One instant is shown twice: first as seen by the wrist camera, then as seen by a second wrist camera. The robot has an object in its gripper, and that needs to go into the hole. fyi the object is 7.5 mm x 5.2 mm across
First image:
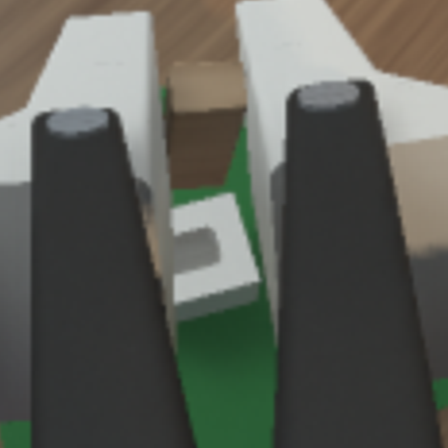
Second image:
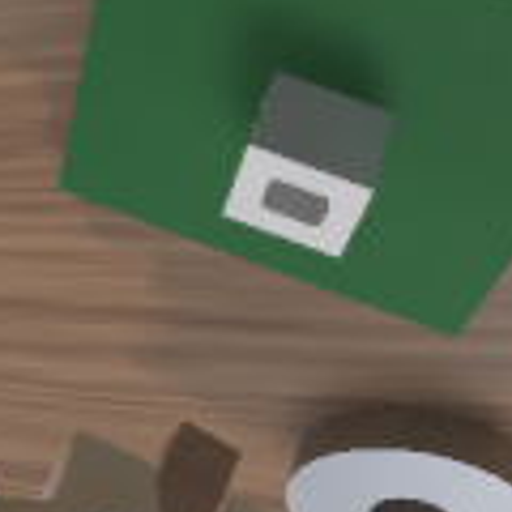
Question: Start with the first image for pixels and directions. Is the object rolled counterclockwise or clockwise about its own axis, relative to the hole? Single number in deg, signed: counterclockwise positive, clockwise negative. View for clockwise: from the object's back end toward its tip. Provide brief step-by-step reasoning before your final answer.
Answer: Across its tip, its midline runs from (159, 170) to (223, 166)
Matched to the hole, that would run from (160, 175) to (222, 160)
So it's rolled about 10° clockwise
So: -10
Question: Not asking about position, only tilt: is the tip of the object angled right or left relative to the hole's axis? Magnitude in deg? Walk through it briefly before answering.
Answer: Tip at (191, 168)
20 mm back along its center line: (203, 111)
If it were straight, that would be at (187, 106)
The difference has a component of 15.3 px right
At about 9.93 px/mm, that's 15.3 / 9.93 = 1.5 mm
Its back end leans asin(1.5 / 20) = 4° that way, so its tip points left
So: 4° left
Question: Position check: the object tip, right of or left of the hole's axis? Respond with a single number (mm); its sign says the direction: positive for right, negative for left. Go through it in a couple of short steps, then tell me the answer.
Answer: Tip at (191, 168), hole at (190, 251)
Gap along the axis ≈ 37.6 mm
Pushed straight in, it lands at (196, 248)
Its miss has a component of 6.9 px right
Scale that way ≈ 6.93 px/mm
Offset = 6.9 / 6.93 = 1.0 mm
So: 1.0
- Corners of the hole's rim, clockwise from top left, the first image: (156, 239), (212, 224), (224, 262), (166, 277)
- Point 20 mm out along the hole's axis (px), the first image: (186, 213)
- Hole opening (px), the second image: (295, 203)
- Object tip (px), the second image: (205, 445)
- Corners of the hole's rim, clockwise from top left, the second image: (271, 177), (333, 200), (319, 228), (258, 206)
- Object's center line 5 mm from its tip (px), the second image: (189, 481)
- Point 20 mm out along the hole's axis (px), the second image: (256, 324)
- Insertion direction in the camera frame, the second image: [0.37, -0.65, 0.67]
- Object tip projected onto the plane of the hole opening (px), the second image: (287, 201)
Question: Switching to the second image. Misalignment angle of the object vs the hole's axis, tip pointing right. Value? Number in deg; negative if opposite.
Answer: 4
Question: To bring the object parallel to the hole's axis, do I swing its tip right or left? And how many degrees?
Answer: 4° left
